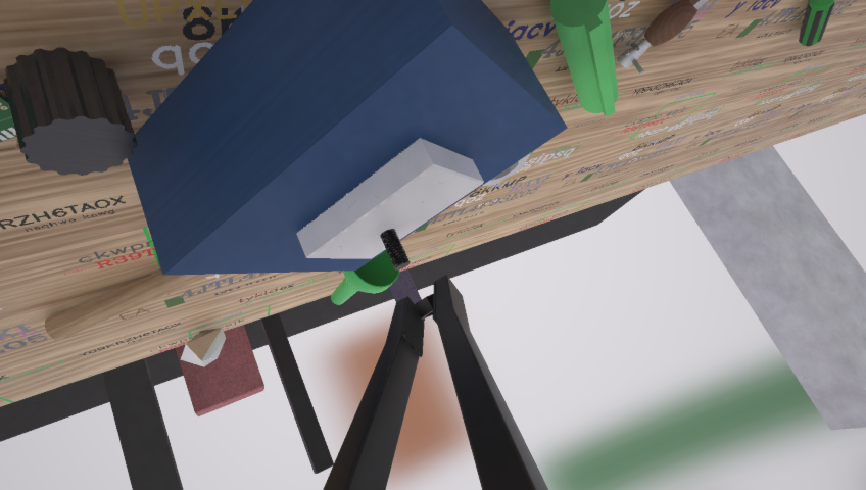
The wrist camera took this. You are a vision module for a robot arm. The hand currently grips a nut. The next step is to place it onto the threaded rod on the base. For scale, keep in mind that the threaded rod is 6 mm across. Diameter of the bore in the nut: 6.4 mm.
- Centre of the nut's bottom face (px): x=426, y=299
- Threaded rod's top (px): x=402, y=266
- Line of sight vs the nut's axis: 81°
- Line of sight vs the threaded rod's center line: 75°
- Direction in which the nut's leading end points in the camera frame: [-0.48, -0.85, 0.24]
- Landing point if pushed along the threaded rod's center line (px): x=410, y=263
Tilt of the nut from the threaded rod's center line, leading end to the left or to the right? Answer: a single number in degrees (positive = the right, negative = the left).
-4
